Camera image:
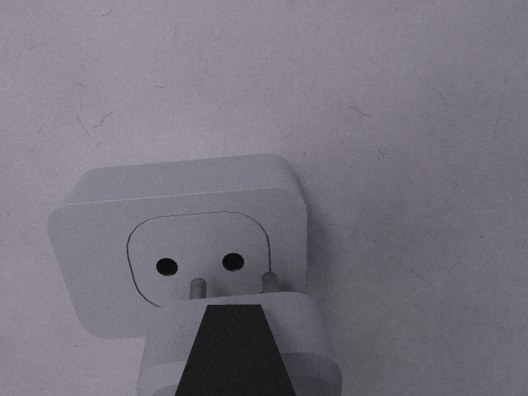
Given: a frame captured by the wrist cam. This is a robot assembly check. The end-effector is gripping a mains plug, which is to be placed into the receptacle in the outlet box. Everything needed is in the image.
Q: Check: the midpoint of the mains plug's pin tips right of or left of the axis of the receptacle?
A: right
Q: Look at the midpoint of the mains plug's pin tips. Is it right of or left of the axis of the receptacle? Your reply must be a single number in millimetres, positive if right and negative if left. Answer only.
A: 10
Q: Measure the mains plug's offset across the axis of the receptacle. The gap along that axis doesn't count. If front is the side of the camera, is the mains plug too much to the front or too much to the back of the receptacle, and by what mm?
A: Too much to the front, 1 mm.
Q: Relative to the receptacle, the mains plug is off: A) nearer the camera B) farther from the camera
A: A
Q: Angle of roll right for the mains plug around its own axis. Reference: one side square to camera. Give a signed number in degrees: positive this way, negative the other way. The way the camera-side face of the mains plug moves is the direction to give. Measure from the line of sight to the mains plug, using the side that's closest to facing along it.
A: -2
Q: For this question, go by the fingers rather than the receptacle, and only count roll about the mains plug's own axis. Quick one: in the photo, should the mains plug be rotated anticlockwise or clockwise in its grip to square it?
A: It should be rotated clockwise in its grip.
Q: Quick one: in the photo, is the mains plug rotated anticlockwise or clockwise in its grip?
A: It's rotated anticlockwise in its grip.
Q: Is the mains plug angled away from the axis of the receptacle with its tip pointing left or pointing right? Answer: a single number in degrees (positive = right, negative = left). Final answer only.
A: -1
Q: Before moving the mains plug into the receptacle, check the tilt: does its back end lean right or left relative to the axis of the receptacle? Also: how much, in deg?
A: right, 1 deg
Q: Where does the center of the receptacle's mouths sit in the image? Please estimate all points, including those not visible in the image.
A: (199, 264)
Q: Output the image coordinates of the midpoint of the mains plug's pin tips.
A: (233, 280)
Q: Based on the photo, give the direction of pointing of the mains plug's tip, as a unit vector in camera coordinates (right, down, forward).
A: [-0.02, -0.54, 0.84]
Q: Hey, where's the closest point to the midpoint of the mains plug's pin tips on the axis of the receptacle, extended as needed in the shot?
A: (198, 281)
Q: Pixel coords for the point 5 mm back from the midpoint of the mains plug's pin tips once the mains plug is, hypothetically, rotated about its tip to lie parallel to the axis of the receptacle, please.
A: (234, 291)
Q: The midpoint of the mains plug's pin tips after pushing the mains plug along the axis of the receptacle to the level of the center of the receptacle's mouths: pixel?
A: (233, 263)
